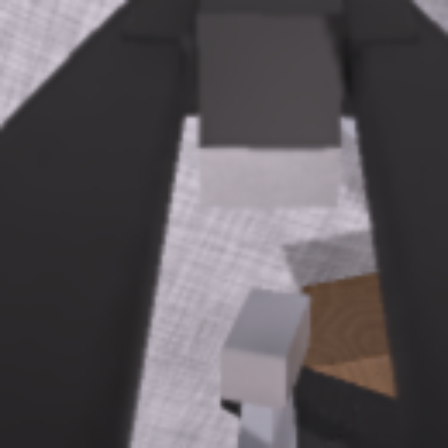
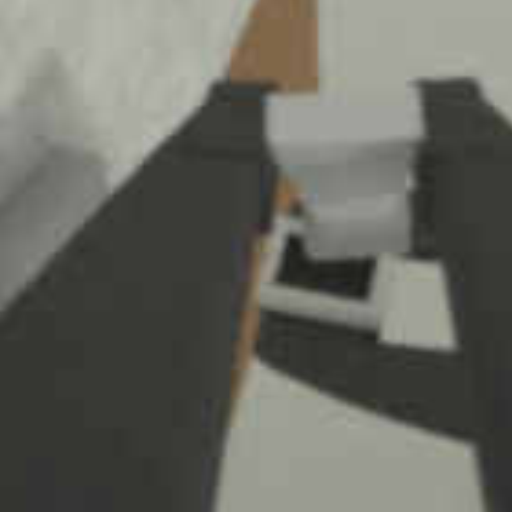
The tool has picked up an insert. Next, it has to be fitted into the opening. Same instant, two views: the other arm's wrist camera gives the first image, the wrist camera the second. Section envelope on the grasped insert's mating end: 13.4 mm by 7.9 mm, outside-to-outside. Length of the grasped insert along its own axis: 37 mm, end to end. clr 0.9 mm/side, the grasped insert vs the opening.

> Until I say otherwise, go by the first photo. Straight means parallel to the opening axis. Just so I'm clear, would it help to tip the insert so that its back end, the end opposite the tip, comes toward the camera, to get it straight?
Yes

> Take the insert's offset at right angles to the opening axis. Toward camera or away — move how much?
4.9 mm away from the camera.
